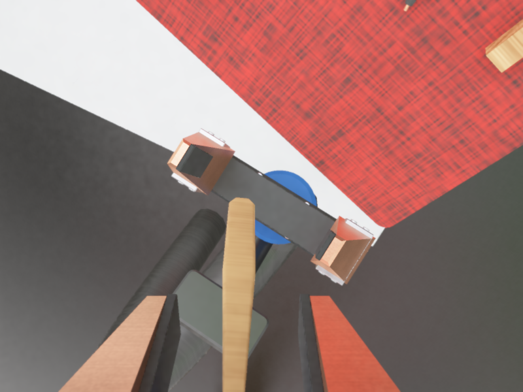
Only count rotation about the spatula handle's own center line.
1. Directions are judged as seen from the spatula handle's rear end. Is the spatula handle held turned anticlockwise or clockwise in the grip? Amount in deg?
clockwise, 7 degrees
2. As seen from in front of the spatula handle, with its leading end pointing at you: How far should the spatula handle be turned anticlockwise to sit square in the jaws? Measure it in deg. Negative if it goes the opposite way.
-7
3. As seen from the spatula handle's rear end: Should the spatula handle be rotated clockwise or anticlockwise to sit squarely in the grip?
anticlockwise
